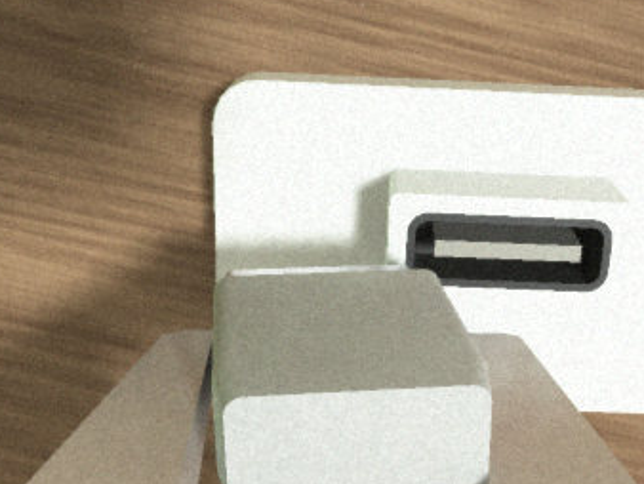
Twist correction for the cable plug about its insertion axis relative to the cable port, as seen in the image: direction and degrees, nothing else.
clockwise 2°
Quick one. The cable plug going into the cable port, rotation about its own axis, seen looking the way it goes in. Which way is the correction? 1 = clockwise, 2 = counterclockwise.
1
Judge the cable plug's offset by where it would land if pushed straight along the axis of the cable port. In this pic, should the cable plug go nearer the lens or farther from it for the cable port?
Nearer
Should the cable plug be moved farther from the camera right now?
No
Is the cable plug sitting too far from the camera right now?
Yes
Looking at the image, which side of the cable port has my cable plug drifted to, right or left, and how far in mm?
Left, 24 mm
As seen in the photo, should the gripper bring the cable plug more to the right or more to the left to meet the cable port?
It should bring it more to the right.
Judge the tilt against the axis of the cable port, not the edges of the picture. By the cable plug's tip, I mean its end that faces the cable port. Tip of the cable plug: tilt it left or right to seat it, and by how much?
Right by 8°
